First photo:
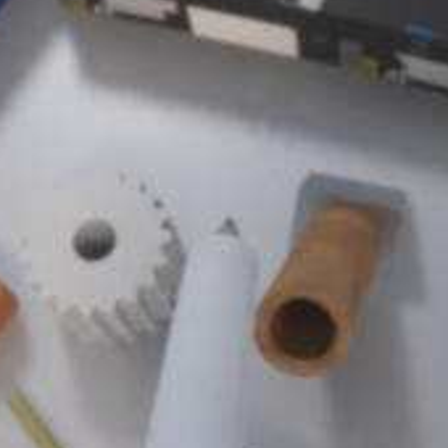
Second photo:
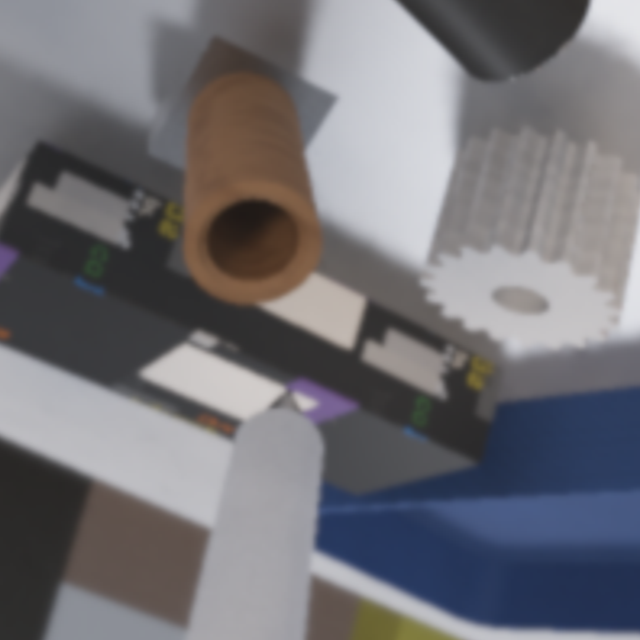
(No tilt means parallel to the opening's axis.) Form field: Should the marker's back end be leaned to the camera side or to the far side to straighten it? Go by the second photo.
The back end should be leaned 10° to the far side.
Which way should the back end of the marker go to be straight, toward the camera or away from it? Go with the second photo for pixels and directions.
Away from the camera, by 10°.
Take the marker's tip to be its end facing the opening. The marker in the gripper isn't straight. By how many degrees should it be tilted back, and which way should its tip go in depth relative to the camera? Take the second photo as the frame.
10°, tip toward the camera
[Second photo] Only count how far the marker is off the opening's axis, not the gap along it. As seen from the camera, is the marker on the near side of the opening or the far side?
far
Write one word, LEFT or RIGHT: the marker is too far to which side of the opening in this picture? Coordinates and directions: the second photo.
RIGHT
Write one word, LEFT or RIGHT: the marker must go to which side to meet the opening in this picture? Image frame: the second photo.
LEFT
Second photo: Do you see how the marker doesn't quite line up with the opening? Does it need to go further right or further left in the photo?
It needs to go further left.
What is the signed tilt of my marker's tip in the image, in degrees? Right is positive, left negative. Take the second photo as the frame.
7°
